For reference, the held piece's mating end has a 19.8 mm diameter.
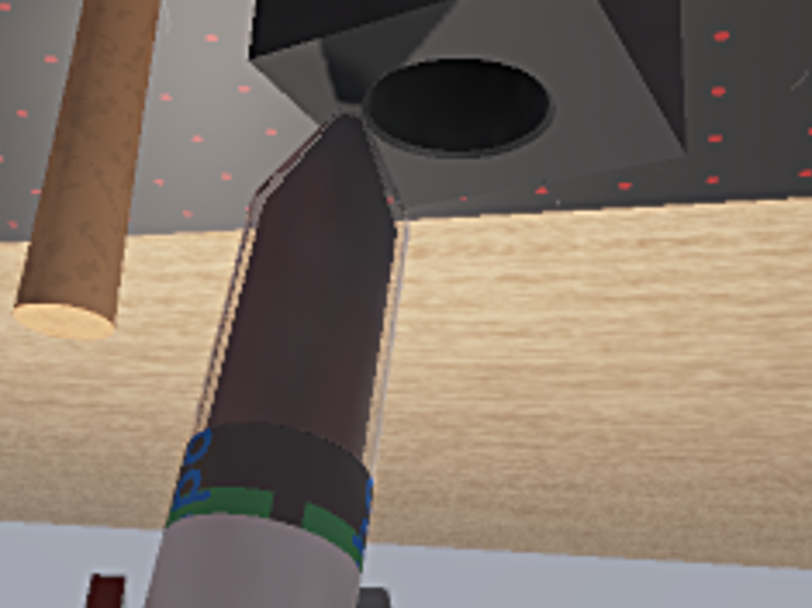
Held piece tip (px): (349, 122)
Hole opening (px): (456, 112)
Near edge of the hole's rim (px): (464, 62)
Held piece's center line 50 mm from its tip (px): (282, 450)
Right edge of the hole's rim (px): (548, 116)
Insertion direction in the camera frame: [0.12, -0.93, 0.36]
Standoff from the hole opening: 2 mm
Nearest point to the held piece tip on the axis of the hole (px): (455, 126)
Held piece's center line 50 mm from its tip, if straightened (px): (316, 496)
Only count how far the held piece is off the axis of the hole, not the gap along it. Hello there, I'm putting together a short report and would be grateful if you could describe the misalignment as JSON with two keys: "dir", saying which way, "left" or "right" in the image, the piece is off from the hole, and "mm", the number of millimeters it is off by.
{"dir": "left", "mm": 14}
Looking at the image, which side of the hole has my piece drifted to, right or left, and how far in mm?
Left, 14 mm
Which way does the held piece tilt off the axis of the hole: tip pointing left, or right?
Right
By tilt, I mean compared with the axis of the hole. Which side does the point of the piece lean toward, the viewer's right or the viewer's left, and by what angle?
The viewer's right, 3.7°
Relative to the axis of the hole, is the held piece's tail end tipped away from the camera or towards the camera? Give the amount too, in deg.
Towards, 15.6°
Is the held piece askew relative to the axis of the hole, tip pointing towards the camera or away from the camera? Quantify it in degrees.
Away, 15.6°
